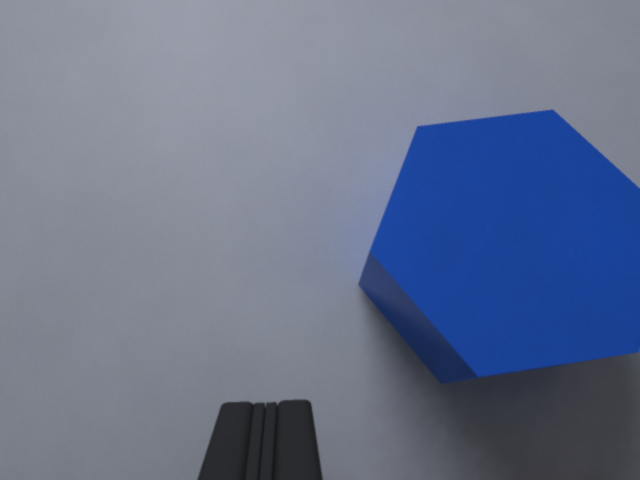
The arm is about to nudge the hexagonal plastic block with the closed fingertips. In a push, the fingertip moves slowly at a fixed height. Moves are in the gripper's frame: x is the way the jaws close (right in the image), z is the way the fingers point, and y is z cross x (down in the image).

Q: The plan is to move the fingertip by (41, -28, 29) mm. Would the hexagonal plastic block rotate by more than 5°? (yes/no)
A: yes
